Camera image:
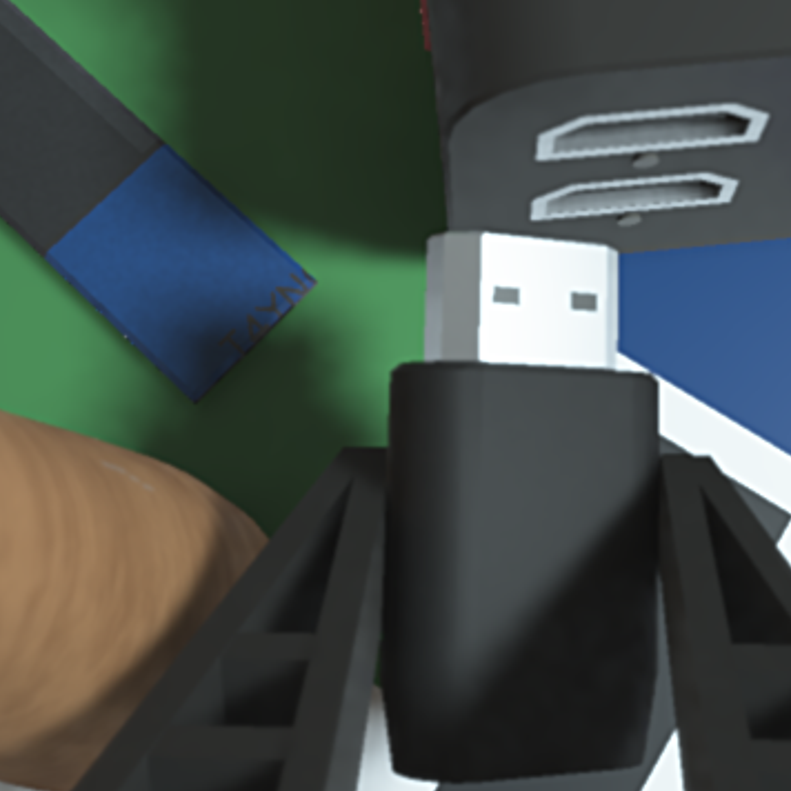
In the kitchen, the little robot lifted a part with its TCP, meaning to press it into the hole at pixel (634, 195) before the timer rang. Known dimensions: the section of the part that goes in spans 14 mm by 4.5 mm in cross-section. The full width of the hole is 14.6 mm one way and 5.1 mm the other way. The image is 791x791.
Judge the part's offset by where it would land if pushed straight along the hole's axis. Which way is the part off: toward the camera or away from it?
Toward the camera, 15 mm.

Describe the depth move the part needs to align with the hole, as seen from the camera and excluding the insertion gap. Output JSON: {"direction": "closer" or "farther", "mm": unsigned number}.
{"direction": "farther", "mm": 15}

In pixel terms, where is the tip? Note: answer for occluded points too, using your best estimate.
(530, 241)

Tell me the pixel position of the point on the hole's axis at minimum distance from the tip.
(647, 287)

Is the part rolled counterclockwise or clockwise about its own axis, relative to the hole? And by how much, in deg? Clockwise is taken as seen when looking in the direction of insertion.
27 deg clockwise

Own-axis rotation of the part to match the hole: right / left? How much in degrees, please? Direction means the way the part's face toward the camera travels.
27 deg left

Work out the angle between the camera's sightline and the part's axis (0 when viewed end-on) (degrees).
81

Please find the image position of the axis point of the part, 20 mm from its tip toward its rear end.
(525, 529)

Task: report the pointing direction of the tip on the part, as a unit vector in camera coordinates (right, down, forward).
[0.02, -0.99, 0.16]

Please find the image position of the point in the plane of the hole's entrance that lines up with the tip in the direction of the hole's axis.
(518, 137)

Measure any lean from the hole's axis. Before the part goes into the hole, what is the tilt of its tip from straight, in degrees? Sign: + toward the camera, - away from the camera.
+10°

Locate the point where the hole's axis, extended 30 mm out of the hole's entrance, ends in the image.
(687, 565)

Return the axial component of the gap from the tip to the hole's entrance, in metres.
0.008

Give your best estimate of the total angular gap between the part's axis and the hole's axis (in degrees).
12

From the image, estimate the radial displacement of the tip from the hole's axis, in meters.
0.018
